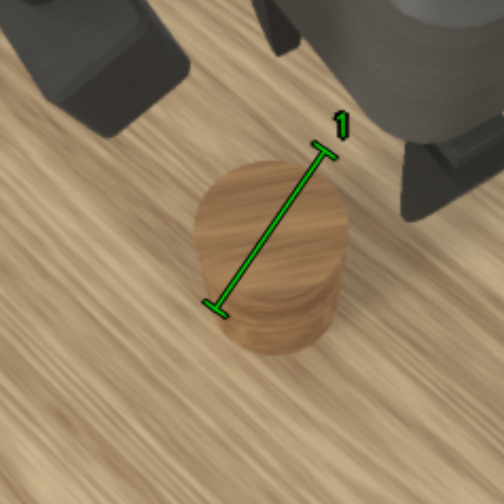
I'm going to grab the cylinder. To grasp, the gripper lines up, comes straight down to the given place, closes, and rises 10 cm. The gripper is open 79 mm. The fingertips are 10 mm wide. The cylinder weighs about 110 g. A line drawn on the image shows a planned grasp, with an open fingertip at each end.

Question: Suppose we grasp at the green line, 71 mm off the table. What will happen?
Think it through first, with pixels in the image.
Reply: Open fingertips: (215, 308) and (324, 150)
Way in: clear.
Between the pads: nothing. They close 4 mm short of it.
Answer: The fingers miss it, and close on air.
